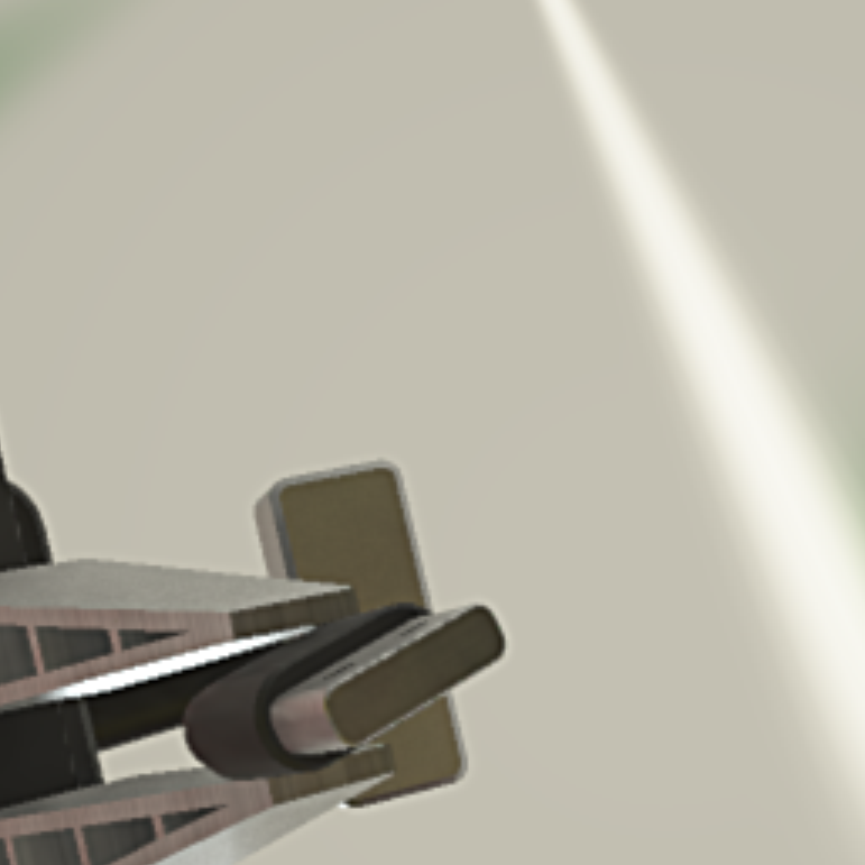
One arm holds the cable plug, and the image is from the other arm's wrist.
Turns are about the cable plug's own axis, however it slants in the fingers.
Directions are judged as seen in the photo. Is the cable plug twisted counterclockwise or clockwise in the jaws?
Counterclockwise

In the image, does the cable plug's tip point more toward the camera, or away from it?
Toward
